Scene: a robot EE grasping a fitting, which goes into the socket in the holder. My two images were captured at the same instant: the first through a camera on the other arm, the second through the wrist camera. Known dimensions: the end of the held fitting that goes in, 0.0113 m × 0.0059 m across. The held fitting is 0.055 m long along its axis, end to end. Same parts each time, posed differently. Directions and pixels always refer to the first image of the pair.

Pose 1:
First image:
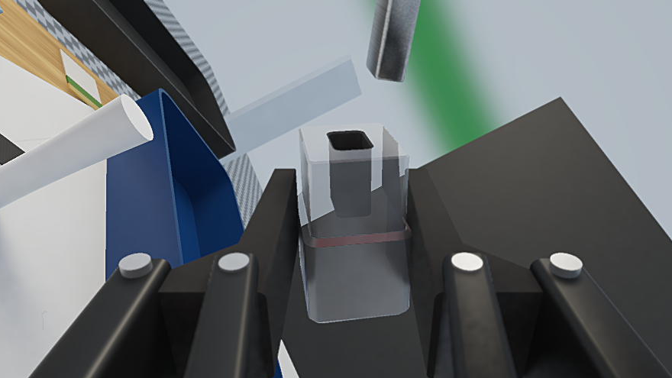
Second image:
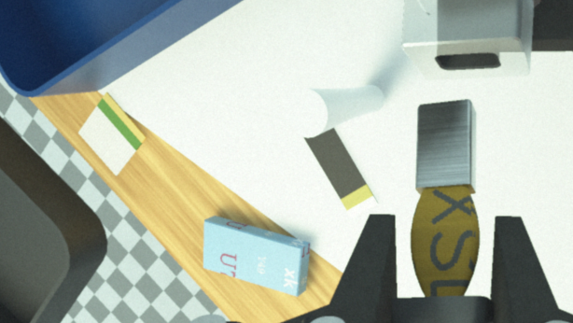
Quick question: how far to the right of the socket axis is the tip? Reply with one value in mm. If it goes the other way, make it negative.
7

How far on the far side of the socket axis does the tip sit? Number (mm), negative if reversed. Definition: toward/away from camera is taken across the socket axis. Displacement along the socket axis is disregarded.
3

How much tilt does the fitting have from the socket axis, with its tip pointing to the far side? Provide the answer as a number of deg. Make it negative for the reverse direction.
3.0

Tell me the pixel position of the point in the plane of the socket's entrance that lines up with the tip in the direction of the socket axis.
[382, 135]

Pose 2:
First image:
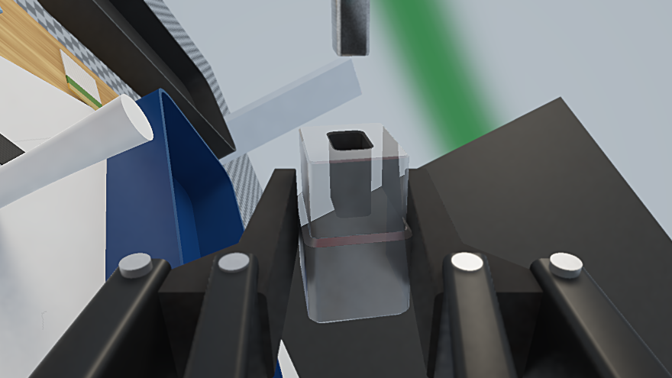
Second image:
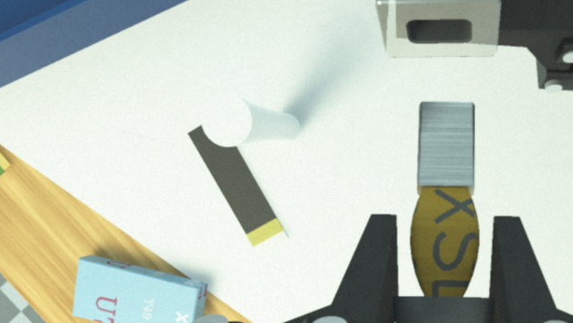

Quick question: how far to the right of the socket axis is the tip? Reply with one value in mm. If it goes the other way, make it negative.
0

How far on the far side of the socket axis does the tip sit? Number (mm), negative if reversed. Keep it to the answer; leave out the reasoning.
-2

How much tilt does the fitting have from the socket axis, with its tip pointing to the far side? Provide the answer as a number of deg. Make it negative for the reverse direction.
0.0

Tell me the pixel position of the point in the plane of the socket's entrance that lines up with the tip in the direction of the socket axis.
[350, 142]
